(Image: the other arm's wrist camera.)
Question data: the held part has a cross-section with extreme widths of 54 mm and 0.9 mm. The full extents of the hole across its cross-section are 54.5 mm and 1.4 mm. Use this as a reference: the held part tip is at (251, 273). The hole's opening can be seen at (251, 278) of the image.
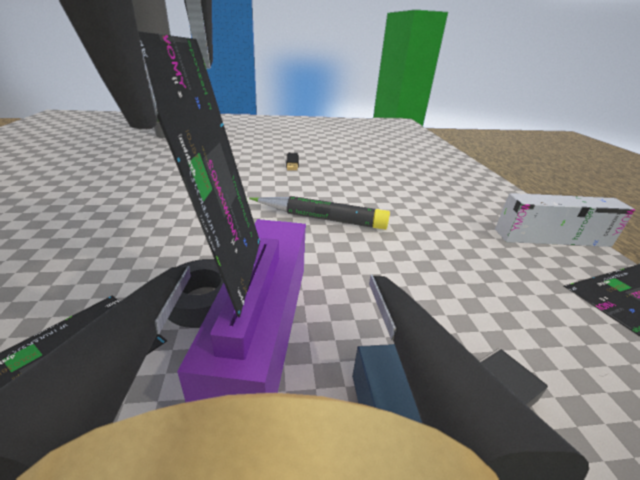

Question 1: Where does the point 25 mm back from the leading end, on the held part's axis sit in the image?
(232, 220)

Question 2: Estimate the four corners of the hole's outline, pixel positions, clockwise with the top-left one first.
(263, 244), (266, 244), (233, 323), (229, 323)

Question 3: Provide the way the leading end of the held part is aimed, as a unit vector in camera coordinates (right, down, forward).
[0.19, 0.85, 0.49]

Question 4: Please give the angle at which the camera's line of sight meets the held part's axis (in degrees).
59

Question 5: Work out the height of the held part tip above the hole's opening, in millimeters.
3

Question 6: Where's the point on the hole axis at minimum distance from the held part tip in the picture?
(250, 273)

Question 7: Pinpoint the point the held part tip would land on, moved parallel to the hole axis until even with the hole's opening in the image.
(251, 278)

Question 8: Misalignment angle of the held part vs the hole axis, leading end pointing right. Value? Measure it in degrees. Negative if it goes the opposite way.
13

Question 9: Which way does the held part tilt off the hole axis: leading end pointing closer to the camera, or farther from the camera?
Closer

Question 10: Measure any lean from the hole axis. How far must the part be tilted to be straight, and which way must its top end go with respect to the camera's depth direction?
6 degrees, top end toward the camera

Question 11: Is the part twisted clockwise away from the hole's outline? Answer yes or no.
No
